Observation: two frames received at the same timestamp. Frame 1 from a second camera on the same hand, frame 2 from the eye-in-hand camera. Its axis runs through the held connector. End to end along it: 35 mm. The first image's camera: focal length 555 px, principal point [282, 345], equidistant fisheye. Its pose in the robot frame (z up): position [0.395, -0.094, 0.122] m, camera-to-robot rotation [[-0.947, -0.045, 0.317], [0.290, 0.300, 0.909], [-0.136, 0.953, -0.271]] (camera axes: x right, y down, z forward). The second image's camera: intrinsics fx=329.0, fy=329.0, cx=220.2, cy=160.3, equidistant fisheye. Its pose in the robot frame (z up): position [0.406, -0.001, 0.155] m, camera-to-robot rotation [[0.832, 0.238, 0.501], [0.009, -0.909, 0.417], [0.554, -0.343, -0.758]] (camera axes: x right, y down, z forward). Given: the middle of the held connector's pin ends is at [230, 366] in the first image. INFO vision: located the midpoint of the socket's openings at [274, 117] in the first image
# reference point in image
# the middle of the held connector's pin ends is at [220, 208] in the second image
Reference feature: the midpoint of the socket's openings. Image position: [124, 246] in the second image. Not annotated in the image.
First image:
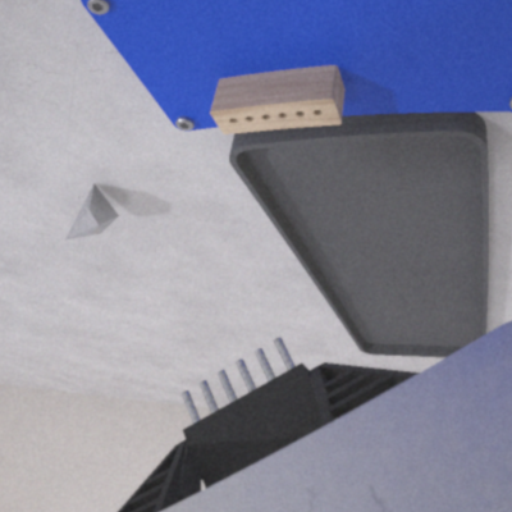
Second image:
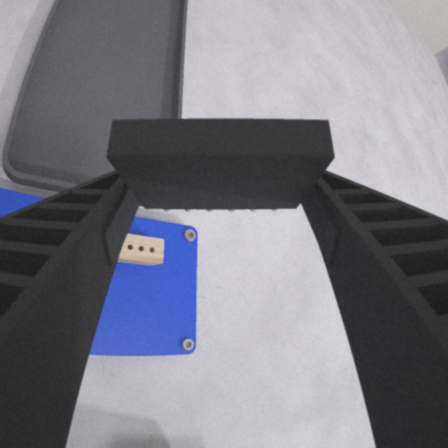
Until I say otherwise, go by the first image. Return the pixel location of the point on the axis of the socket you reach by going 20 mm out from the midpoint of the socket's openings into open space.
[264, 173]
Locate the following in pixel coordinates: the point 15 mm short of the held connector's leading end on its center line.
[255, 422]
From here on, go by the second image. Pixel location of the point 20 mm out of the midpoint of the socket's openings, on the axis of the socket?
[140, 239]
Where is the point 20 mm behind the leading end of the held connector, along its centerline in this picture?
[220, 176]
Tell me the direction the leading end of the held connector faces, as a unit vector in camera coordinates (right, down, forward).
[0.00, 0.41, 0.91]
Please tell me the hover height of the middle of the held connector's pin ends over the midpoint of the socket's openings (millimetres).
73.2
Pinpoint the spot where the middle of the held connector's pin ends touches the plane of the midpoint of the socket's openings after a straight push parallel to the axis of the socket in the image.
[124, 246]
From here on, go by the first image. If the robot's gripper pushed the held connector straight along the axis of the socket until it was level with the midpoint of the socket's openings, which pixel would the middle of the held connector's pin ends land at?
[274, 116]
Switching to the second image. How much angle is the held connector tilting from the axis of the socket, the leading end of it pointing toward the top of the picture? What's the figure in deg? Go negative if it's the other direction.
-15
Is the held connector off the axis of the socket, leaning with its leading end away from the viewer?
yes
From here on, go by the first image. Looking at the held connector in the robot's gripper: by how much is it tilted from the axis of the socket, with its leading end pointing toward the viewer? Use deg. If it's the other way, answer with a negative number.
-16
